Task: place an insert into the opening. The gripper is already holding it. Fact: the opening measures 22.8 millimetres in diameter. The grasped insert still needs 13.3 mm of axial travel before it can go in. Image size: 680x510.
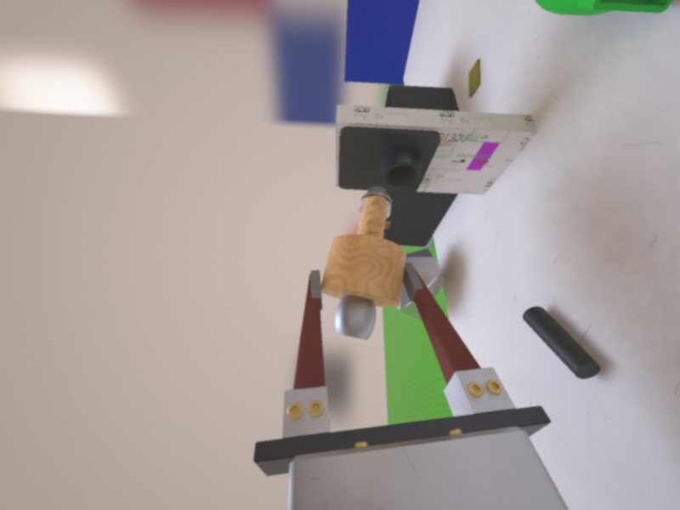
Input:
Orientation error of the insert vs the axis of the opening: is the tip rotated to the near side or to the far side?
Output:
near side

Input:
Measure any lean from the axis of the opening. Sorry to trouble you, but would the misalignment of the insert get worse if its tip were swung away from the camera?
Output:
No

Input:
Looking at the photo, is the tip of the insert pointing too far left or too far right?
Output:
It's pointing too far right.

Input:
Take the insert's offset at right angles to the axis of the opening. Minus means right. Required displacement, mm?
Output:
-17 mm
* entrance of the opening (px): (401, 176)
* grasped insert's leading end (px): (378, 190)
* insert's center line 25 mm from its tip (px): (372, 222)
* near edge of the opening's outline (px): (401, 165)
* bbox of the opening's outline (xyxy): [385, 165, 417, 186]
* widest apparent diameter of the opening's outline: 32 px
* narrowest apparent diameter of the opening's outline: 20 px
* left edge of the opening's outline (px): (385, 177)
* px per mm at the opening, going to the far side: 0.9
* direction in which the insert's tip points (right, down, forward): [0.20, -0.94, 0.29]
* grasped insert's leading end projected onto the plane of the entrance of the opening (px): (378, 175)
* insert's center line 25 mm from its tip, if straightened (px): (378, 220)
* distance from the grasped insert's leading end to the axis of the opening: 17 mm
